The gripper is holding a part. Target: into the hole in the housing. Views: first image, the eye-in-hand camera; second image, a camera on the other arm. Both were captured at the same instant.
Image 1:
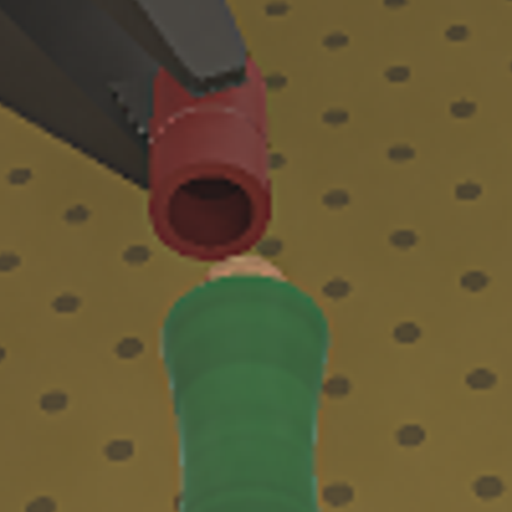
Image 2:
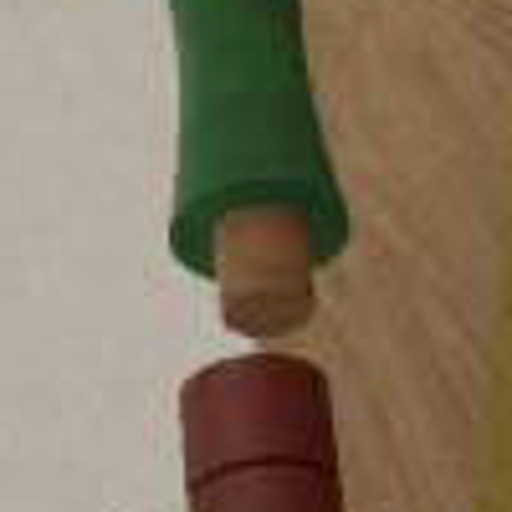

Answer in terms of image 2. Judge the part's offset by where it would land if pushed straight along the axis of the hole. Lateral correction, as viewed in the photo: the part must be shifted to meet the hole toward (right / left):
Left
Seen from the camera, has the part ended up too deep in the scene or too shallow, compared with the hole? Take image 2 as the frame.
Too deep
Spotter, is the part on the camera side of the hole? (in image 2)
No
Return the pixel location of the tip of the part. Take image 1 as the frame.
(243, 287)
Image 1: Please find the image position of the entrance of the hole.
(210, 212)
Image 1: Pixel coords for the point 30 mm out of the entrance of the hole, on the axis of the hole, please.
(211, 397)
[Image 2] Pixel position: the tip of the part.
(268, 313)
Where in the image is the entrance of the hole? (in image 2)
(254, 393)
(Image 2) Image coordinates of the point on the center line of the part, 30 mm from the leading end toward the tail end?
(240, 55)
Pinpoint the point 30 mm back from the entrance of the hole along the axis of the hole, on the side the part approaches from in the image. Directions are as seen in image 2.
(226, 116)
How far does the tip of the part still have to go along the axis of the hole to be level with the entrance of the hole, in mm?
10.1 mm
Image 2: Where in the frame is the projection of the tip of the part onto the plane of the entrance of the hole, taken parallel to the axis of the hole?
(279, 412)
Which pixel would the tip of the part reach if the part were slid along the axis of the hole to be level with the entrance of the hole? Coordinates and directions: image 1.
(242, 229)
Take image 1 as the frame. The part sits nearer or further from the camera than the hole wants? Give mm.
Further, 2.2 mm.
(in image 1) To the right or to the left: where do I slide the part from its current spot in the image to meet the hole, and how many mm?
To the left, 3.4 mm
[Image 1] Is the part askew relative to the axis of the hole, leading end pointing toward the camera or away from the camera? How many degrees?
0 degrees
